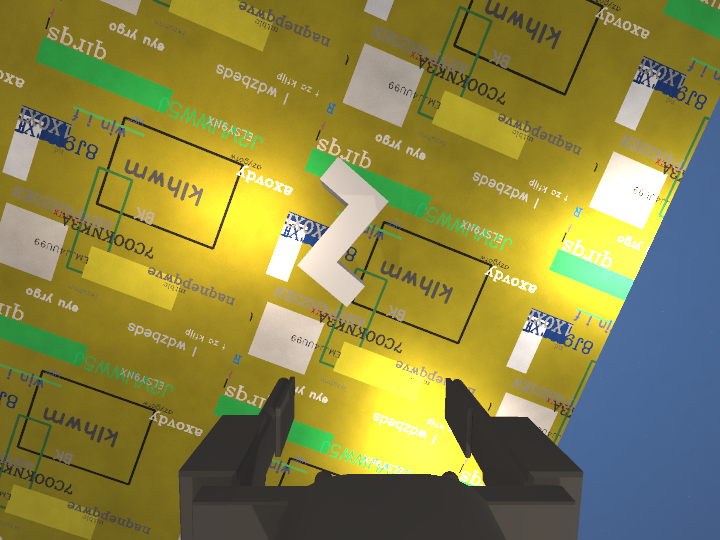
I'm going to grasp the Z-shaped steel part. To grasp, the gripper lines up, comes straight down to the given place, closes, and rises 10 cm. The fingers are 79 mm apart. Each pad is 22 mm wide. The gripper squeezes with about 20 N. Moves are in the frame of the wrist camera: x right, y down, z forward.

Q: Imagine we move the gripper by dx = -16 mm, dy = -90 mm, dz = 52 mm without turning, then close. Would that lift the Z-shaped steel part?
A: Yes

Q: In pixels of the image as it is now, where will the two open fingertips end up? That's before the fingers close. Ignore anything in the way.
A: (288, 235) and (399, 237)

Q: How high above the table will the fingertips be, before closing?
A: 17 mm

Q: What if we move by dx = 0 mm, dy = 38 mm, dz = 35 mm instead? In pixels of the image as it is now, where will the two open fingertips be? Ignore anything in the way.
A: (307, 430) and (428, 431)

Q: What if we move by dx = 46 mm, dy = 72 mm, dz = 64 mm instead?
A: (375, 453) and (479, 454)

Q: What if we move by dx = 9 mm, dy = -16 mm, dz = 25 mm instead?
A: (319, 352) and (447, 353)

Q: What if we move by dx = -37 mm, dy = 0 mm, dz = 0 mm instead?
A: (223, 396) and (374, 397)

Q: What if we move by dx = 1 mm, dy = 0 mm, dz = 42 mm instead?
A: (311, 368) and (427, 369)

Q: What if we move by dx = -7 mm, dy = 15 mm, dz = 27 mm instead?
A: (293, 400) and (420, 401)

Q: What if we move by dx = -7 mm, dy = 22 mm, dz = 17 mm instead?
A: (289, 420) and (424, 421)

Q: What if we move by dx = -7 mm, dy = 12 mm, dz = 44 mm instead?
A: (300, 384) and (415, 385)
